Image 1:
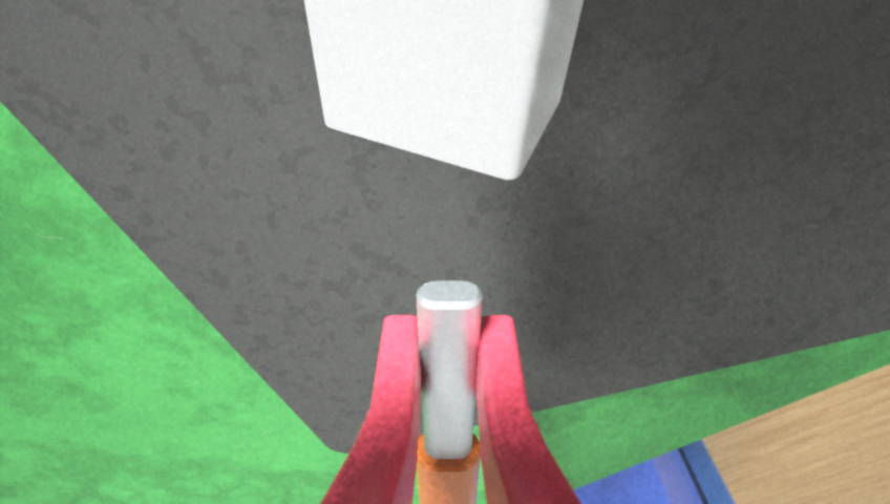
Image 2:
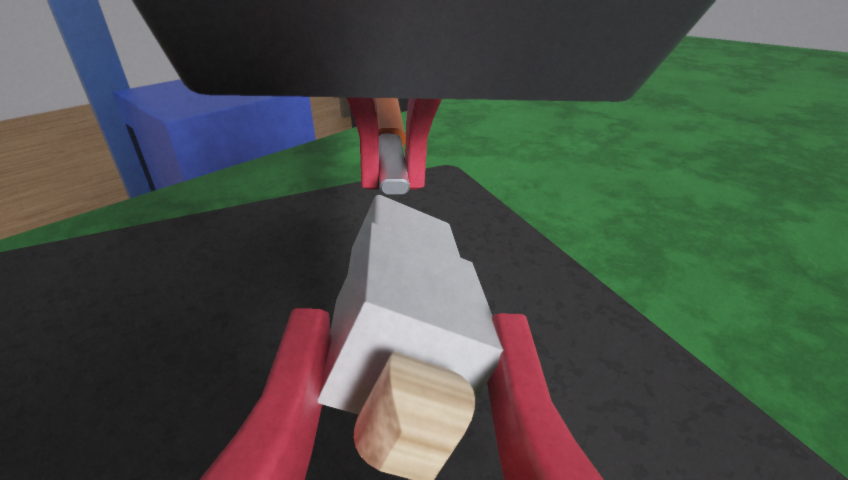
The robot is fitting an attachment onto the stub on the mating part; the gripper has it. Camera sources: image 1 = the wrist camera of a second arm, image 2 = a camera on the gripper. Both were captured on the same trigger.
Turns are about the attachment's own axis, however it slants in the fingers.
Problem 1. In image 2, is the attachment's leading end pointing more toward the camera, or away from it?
Away
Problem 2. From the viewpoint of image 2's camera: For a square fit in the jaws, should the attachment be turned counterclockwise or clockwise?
Counterclockwise
